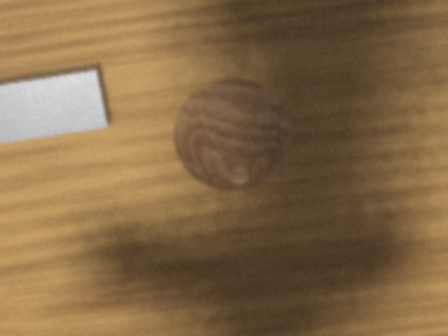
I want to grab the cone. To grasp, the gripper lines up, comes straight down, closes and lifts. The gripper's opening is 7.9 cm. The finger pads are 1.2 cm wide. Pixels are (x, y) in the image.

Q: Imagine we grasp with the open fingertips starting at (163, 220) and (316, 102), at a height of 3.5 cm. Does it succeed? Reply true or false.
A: true
